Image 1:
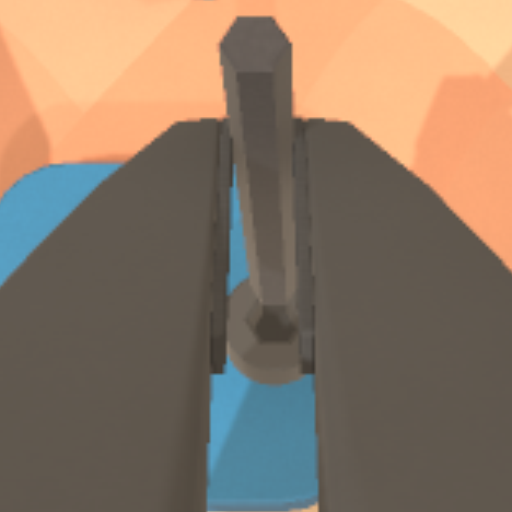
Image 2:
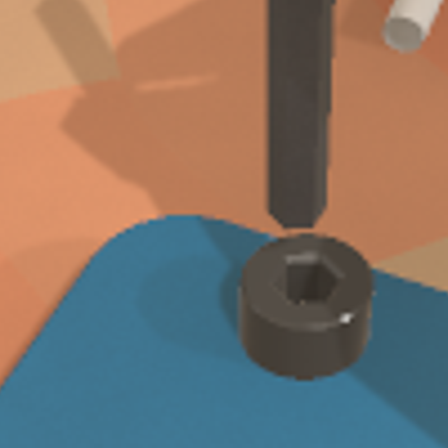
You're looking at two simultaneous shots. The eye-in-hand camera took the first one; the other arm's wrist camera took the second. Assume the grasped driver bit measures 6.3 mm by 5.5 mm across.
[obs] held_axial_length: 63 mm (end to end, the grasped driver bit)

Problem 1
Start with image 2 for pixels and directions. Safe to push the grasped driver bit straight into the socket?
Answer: No. Move the grasped driver bit 1.6 mm to the right. Then guide it straight in.
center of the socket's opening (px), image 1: [275, 319]
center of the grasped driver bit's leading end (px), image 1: [274, 285]
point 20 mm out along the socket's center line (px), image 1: [276, 271]
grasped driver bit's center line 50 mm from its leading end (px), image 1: [260, 111]
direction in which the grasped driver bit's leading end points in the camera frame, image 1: [0.04, 0.45, 0.89]
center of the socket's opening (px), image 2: [307, 278]
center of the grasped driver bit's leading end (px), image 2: [296, 212]
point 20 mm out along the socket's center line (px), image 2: [316, 139]
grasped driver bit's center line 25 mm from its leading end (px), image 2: [300, 26]
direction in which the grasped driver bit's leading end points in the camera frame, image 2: [0.12, 0.55, 0.83]
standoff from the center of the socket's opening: 9.4 mm
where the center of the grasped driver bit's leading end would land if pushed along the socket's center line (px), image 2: [292, 274]
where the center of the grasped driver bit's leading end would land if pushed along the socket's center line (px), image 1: [274, 307]
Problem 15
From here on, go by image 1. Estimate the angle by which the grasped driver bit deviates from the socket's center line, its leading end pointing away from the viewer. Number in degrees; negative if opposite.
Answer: -1
